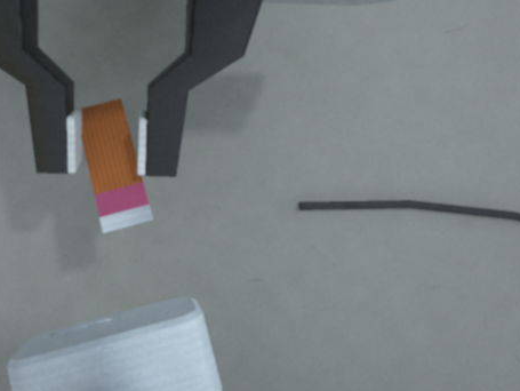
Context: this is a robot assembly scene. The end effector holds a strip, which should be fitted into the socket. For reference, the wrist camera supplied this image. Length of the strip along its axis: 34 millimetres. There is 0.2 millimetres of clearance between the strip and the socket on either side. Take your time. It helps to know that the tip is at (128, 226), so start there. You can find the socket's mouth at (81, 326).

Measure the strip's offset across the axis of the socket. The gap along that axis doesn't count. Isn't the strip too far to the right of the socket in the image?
Yes
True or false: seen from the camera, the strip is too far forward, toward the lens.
False
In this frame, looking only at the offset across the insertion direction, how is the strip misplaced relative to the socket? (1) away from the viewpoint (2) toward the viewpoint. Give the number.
1
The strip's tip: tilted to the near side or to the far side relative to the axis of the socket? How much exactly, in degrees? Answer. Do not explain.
11° to the near side
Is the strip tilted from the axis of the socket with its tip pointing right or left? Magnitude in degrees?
1° left
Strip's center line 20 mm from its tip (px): (110, 152)
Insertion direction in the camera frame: [0.25, 0.96, -0.12]
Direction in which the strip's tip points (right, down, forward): [0.26, 0.92, -0.31]
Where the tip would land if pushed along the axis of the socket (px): (146, 301)
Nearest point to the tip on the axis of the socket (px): (63, 245)
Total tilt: 11°
